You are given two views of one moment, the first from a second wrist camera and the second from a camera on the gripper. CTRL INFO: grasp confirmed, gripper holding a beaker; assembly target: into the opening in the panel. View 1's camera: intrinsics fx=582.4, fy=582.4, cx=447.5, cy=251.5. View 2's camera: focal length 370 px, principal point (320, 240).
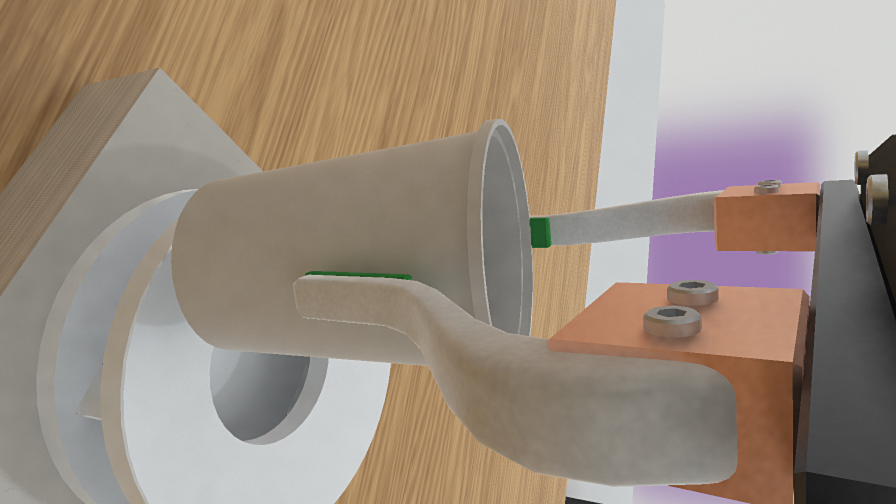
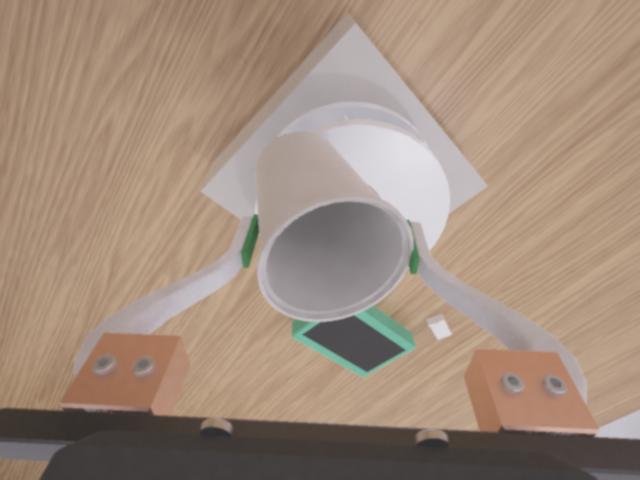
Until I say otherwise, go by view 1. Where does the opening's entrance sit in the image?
(276, 361)
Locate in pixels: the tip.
(234, 264)
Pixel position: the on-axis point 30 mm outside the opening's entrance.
(373, 372)
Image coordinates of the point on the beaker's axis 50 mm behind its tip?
(469, 251)
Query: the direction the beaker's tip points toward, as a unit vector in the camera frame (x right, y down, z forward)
[-0.95, 0.05, 0.29]
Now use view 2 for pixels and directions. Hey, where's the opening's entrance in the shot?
(341, 215)
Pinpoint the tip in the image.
(298, 173)
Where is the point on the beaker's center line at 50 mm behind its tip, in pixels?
(331, 249)
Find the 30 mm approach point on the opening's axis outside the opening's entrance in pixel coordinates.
(347, 255)
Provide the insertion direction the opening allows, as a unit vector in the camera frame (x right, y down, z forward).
[-0.04, -0.62, 0.79]
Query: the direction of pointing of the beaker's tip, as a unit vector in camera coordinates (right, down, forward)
[-0.24, -0.59, 0.77]
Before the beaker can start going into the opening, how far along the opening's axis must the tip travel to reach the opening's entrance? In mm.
13.7 mm
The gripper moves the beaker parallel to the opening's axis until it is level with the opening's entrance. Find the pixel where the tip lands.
(298, 158)
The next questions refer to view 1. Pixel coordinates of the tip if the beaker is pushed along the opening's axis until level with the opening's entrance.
(189, 263)
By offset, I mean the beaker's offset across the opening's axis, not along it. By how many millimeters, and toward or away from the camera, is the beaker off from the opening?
29.2 mm toward the camera.
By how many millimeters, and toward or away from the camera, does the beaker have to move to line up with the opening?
29.2 mm away from the camera.
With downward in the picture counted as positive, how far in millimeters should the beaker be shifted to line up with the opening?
+21.2 mm
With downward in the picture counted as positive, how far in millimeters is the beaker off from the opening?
-21.2 mm
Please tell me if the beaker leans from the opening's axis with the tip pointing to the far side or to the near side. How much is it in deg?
Near side, 10.5°
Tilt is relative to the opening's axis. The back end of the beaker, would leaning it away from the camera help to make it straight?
No
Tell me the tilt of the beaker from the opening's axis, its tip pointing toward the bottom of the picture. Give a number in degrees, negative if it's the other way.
4.4
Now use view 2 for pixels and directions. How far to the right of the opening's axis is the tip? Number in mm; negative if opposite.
-16.9
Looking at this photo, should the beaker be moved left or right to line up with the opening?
It should be moved right.
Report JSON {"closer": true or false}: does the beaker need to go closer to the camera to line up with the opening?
{"closer": false}
